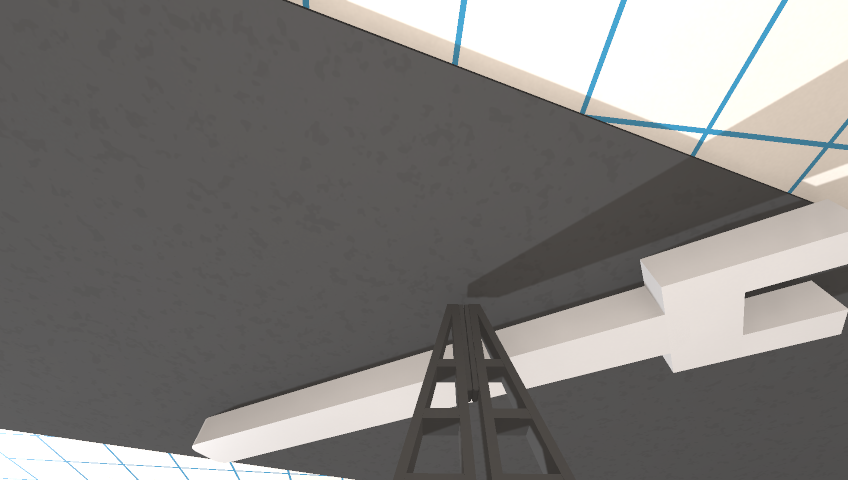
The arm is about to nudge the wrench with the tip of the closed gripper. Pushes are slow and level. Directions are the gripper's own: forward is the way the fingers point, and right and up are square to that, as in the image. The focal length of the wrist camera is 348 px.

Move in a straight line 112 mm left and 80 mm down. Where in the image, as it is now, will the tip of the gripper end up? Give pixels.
(205, 433)

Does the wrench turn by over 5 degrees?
No
